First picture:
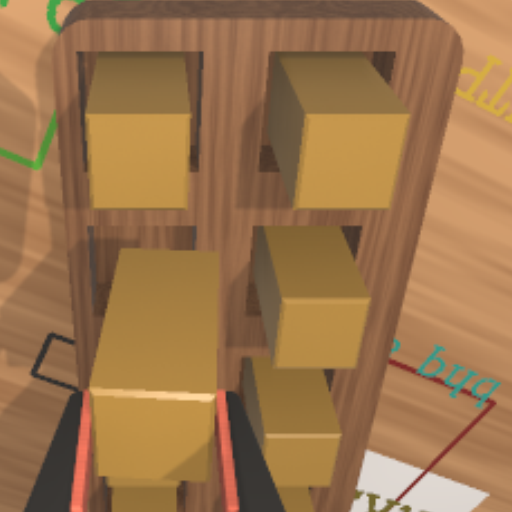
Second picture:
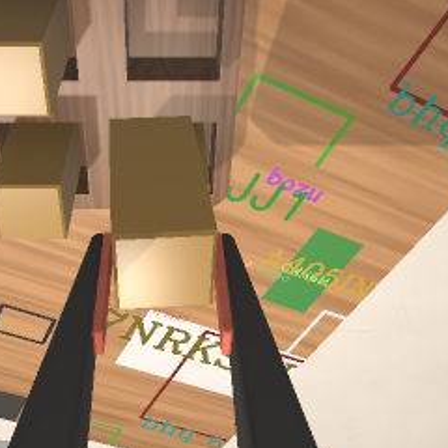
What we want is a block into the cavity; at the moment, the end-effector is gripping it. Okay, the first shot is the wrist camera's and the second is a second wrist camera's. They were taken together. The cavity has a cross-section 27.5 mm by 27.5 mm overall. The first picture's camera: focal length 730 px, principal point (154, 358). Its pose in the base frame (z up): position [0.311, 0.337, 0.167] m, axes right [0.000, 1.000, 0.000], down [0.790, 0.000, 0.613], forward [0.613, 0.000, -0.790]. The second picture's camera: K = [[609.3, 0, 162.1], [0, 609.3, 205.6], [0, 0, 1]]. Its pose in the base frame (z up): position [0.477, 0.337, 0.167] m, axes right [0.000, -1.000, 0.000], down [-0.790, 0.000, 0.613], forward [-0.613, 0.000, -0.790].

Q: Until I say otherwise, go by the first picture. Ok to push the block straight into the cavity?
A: Not yet. Tilt the block's rear end 4.5° to the right, pivoting on its tip. Shift the block 6 mm to the left and 16 mm further from the camera. Then guide it straight in.

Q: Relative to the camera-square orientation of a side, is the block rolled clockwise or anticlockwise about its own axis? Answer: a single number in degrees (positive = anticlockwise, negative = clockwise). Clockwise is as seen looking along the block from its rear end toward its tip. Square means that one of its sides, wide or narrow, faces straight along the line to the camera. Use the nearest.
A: 4.8

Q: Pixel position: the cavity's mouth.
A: (142, 272)

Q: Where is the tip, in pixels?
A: (169, 289)

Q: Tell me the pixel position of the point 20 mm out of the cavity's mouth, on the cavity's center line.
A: (141, 315)

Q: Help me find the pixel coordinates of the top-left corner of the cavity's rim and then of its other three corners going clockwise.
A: (87, 225), (196, 225), (193, 315), (92, 315)

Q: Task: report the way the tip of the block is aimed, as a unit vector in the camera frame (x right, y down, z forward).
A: [0.08, -0.62, 0.78]

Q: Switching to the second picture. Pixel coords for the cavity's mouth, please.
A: (173, 36)

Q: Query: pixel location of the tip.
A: (150, 150)

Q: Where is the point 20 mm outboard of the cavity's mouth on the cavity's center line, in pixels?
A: (174, 66)

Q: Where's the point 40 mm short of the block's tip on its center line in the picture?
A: (162, 255)

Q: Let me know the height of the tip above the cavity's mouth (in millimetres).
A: 34 mm

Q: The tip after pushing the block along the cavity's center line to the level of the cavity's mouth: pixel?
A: (152, 88)

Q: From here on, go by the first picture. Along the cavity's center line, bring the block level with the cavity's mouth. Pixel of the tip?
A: (167, 215)

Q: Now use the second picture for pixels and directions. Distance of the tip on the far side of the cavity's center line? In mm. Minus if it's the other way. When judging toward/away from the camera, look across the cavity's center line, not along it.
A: 16

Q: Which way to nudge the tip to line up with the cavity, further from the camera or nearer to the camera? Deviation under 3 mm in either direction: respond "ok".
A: nearer
